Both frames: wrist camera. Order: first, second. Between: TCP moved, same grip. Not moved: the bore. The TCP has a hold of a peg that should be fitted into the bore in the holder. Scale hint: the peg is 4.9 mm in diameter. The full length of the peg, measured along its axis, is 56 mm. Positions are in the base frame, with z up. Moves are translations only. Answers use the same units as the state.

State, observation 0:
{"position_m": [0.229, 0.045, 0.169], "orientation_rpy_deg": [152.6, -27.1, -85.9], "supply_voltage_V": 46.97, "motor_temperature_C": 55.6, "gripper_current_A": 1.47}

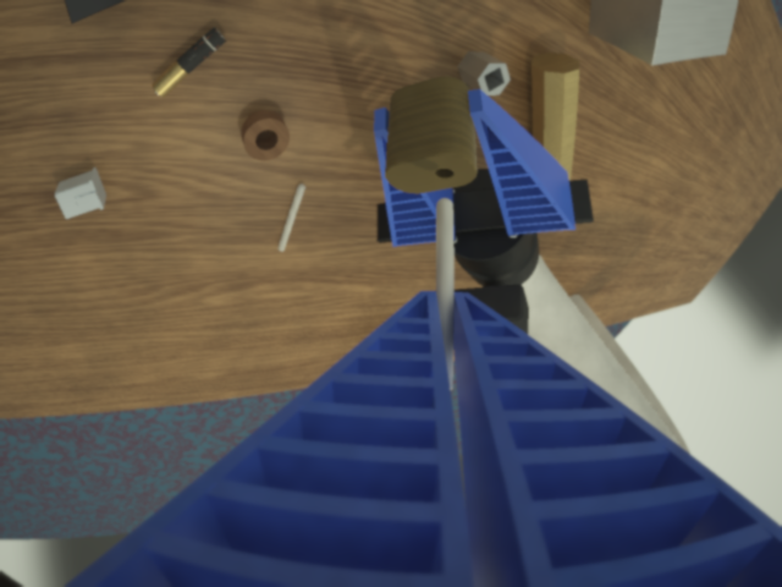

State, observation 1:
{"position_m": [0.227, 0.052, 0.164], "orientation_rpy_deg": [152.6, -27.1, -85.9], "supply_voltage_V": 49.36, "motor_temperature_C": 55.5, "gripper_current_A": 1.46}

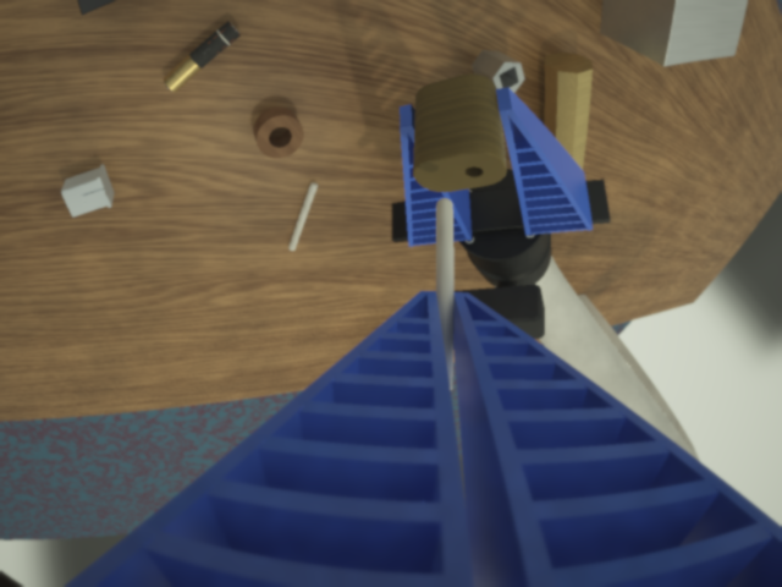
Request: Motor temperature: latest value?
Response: 55.5 C
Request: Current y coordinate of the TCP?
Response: 0.052
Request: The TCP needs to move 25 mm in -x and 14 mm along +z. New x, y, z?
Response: [0.202, 0.052, 0.178]
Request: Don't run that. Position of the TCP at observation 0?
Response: [0.229, 0.045, 0.169]
